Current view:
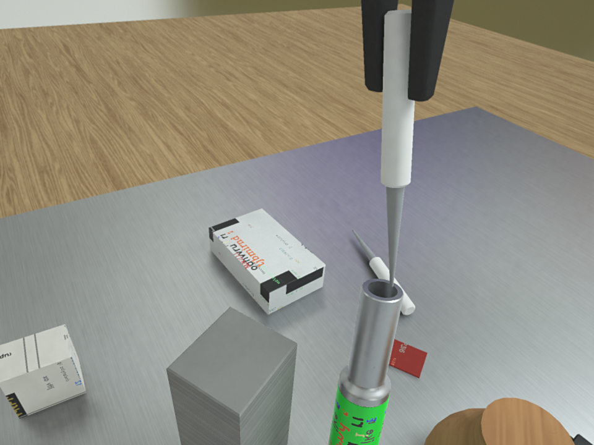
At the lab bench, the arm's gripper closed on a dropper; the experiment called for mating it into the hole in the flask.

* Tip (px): (391, 286)
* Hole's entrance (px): (382, 289)
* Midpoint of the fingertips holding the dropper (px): (397, 94)
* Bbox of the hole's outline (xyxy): [367, 281, 397, 297]
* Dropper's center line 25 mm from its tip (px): (393, 223)
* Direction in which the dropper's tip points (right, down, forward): [0.05, 0.92, 0.39]
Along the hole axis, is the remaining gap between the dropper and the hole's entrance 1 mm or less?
Yes
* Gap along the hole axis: 0 mm
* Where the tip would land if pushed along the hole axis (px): (391, 286)
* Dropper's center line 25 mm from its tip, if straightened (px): (404, 224)
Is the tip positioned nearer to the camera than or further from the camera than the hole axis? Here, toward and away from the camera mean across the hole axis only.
Further
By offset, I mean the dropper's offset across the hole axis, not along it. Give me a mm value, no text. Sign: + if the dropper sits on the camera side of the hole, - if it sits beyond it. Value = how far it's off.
-3
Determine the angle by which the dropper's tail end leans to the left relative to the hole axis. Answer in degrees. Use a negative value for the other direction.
8
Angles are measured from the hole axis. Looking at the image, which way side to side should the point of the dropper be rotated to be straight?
Left
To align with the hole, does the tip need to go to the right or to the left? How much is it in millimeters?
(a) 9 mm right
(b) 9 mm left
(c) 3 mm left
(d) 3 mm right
c
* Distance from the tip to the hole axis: 4 mm
